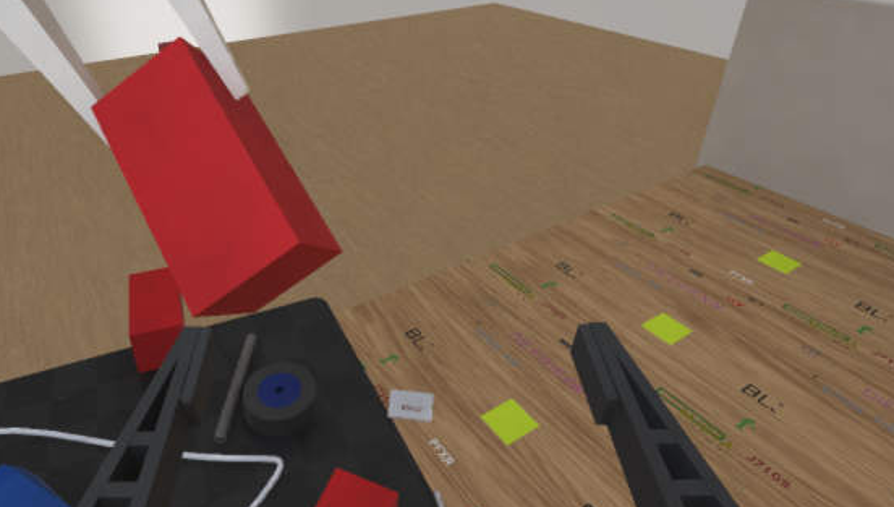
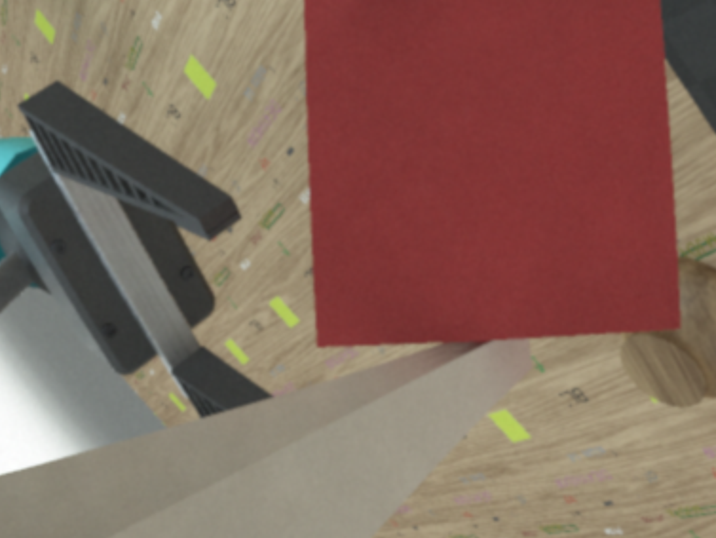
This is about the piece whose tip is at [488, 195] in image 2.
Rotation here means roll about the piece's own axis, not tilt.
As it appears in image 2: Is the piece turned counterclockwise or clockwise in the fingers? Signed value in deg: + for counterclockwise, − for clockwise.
-4

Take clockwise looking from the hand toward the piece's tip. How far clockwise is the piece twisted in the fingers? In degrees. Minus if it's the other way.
4

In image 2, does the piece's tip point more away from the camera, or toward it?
Away

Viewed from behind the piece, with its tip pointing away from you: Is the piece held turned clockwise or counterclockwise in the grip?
Clockwise
